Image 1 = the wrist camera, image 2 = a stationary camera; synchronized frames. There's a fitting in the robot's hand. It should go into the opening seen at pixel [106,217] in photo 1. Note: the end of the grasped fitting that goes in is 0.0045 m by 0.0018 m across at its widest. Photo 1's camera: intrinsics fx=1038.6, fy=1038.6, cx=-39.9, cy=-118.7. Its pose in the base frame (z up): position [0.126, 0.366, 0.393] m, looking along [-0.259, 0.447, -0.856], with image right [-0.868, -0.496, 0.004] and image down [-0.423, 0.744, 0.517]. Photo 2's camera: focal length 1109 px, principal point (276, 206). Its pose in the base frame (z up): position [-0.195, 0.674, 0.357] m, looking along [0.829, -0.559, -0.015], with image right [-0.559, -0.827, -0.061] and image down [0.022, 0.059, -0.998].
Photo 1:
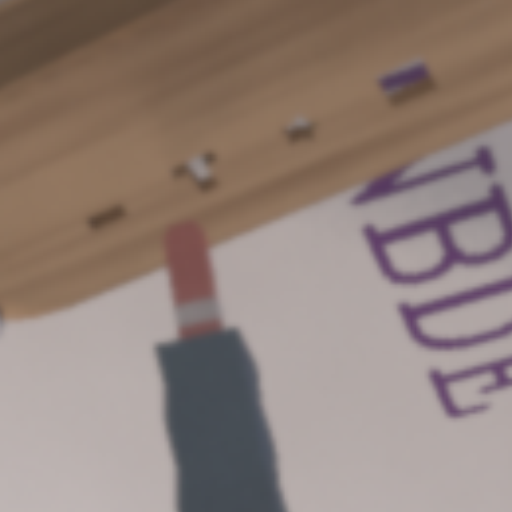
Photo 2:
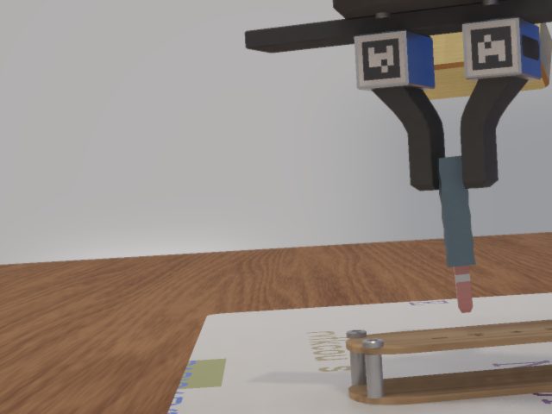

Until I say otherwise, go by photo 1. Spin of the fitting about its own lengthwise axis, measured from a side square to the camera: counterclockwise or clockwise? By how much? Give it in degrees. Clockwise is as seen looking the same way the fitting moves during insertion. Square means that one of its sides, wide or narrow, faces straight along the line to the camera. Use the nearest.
Hard to tell from this view: probably between 16.0° clockwise and 19.0° counterclockwise. A closer look or another angle would help.

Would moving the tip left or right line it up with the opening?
left

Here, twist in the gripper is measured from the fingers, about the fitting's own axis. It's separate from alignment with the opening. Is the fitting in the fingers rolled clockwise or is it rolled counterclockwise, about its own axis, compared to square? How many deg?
Can't tell exactly from this view: somewhere between 1.0° counterclockwise and 37.0° counterclockwise. A closer look or another angle would help.

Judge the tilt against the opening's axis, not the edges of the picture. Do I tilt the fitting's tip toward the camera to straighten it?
No.

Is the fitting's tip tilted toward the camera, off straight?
Yes.

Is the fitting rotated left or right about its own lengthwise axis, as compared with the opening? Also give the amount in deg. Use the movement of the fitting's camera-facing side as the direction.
Unclear from this view: somewhere between 0.0° and 36.0° right. A closer look or another angle would help.

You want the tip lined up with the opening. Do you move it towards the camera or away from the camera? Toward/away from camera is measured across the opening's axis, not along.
away

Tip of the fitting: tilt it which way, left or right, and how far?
2.3° to the left

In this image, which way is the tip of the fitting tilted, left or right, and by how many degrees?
Right, 2.3 degrees
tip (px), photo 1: (182, 225)
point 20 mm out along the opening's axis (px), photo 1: (131, 373)
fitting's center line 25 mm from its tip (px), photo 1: (225, 460)
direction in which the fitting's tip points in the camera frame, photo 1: [0.03, -0.56, 0.83]
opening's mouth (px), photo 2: (439, 338)
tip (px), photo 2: (466, 312)
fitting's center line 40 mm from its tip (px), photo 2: (452, 185)
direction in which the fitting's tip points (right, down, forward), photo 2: [0.11, 0.99, 0.05]
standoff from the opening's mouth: 7.1 mm
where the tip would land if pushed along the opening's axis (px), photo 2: (467, 335)
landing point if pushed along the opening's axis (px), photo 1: (171, 176)

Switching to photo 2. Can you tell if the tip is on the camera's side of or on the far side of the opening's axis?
far side

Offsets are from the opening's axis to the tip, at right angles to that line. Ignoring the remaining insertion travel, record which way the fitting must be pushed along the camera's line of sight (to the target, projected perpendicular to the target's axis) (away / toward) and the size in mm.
Toward, 4.4 mm
